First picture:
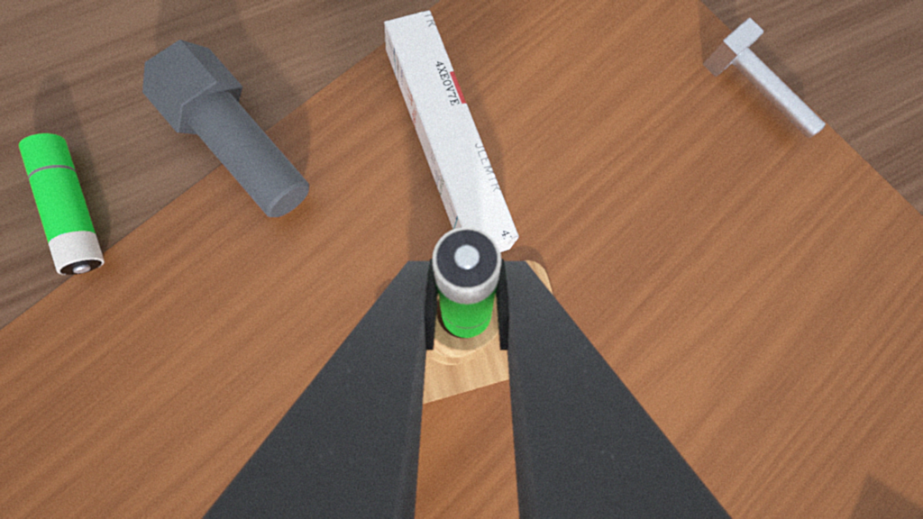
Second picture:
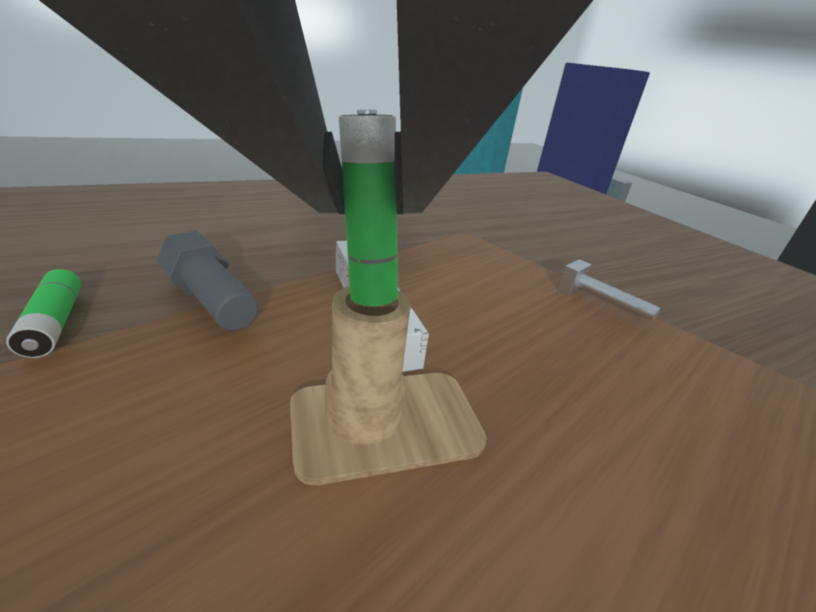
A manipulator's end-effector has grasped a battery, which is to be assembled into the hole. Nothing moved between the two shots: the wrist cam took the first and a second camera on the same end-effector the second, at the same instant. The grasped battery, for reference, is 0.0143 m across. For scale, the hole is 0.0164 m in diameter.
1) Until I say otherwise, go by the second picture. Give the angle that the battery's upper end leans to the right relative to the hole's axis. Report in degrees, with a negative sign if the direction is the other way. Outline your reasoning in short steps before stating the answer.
Tip at (374, 296)
50 mm back along its center line: (367, 114)
If it were straight, that would be at (387, 117)
The difference has a component of 20.8 px to the left
At about 4.11 px/mm, that's 20.8 / 4.11 = 5.1 mm
Its upper end leans asin(5.1 / 50) = 6° that way, so its tip points to the right
=> -6
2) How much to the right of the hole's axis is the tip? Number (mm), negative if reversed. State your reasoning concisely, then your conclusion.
Tip at (374, 296), hole at (372, 301)
Gap along the axis ≈ 2.4 mm
Pushed straight in, it lands at (373, 303)
Its miss has a component of 1.9 px to the right
Scale that way ≈ 3.27 px/mm
Offset = 1.9 / 3.27 = 0.6 mm
=> 0.6
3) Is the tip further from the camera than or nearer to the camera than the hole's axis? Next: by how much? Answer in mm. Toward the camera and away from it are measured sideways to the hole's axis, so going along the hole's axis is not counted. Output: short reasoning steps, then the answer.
Tip at (374, 296), hole at (372, 301)
Gap along the axis ≈ 2.4 mm
Pushed straight in, it lands at (373, 303)
Its miss has a component of 2.1 px nearer to the camera
Scale that way ≈ 1.71 px/mm
Offset = 2.1 / 1.71 = 1.2 mm
=> Nearer, 1.2 mm
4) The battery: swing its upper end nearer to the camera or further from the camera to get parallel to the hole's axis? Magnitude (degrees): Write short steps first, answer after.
If it were straight, the battery would be seen about 59° from end-on
It's seen about 66° from end-on
Its upper end leans 66 - 59 = 7° further from the camera, so its tip points nearer to the camera
=> Nearer, 7°
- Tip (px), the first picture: (466, 313)
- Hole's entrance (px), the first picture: (463, 310)
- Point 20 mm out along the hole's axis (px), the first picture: (471, 300)
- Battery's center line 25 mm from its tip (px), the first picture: (466, 290)
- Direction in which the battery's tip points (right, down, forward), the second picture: [0.00, 0.90, 0.43]
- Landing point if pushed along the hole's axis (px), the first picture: (466, 314)
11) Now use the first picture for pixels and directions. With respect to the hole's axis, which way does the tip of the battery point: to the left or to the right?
Right
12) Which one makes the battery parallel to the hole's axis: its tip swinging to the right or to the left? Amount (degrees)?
Left, 6°
